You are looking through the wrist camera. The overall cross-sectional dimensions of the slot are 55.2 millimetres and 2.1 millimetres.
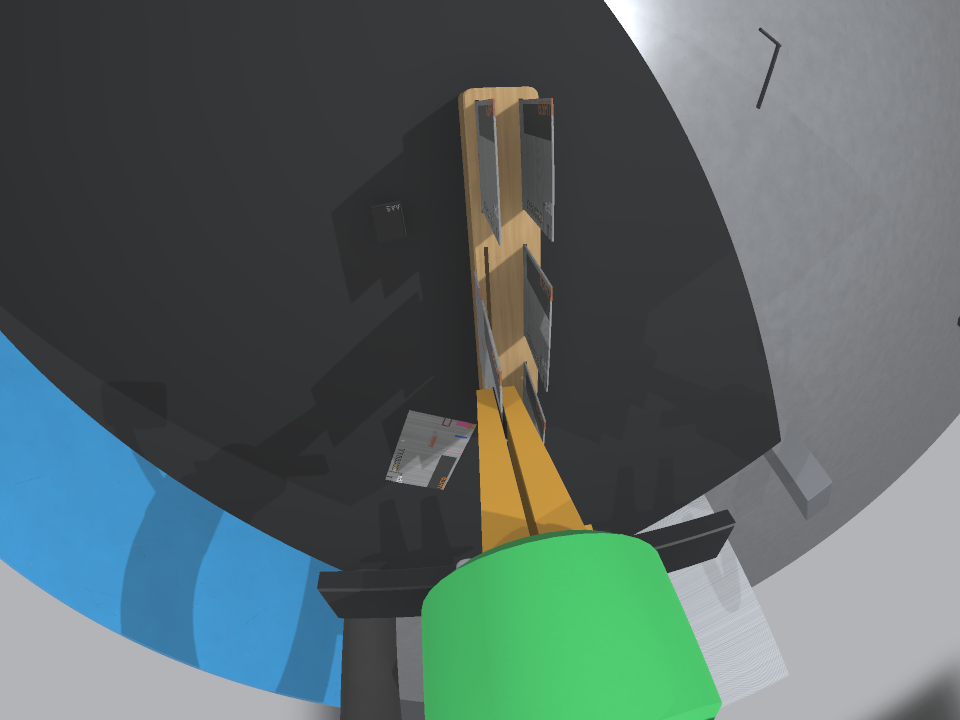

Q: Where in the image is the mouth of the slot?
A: (488, 295)
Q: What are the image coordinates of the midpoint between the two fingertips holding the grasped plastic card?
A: (495, 395)
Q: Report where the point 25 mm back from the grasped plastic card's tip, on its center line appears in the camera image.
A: (483, 341)
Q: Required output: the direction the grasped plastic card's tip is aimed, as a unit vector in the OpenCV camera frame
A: [-0.10, -0.58, 0.81]
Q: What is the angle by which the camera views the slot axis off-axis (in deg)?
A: 27°
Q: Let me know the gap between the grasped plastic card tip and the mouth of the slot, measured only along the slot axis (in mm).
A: 1 mm
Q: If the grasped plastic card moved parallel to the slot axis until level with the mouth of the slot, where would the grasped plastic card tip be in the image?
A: (477, 316)
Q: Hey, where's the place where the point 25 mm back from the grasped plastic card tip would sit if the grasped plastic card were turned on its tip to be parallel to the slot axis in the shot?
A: (483, 341)
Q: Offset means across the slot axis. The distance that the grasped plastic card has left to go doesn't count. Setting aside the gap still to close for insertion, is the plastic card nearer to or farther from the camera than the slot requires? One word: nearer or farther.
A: farther
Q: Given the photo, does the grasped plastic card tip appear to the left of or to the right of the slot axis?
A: Left
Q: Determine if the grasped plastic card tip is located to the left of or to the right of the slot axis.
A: Left
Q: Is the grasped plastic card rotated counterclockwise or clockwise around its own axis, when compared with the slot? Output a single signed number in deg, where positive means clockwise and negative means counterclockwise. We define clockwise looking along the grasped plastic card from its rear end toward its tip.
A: 0
